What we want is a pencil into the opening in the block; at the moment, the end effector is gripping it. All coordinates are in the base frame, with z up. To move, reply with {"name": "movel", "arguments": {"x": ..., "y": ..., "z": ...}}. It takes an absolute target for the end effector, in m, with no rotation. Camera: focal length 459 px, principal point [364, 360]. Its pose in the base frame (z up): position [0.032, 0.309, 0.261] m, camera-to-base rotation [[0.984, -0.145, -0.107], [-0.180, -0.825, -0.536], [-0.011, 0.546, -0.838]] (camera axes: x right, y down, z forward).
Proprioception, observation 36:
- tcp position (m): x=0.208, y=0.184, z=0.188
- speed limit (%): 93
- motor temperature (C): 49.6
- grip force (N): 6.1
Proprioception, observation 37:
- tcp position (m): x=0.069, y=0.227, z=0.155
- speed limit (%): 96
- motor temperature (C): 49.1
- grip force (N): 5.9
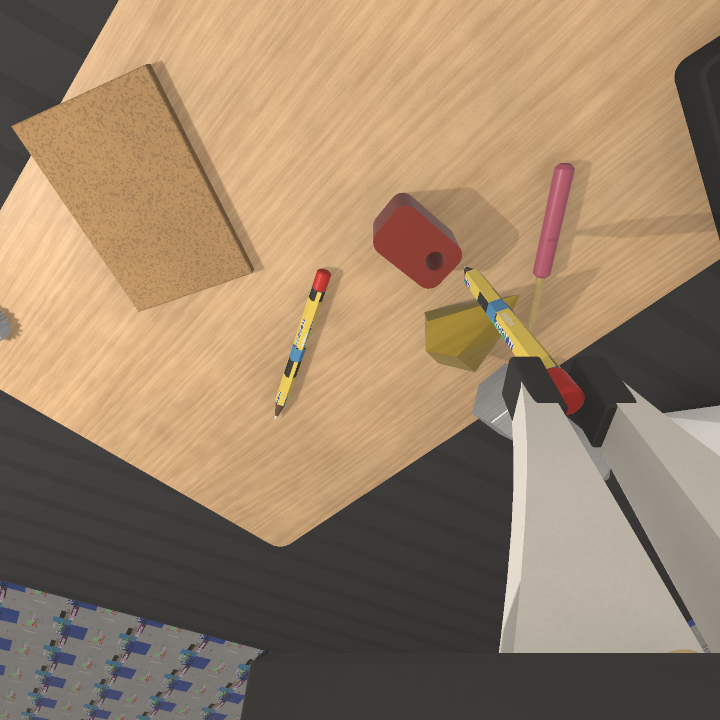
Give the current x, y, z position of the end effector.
x=0.069, y=0.227, z=0.155
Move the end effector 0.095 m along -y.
{"name": "movel", "arguments": {"x": 0.069, "y": 0.132, "z": 0.155}}
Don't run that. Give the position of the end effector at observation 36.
x=0.208, y=0.184, z=0.188
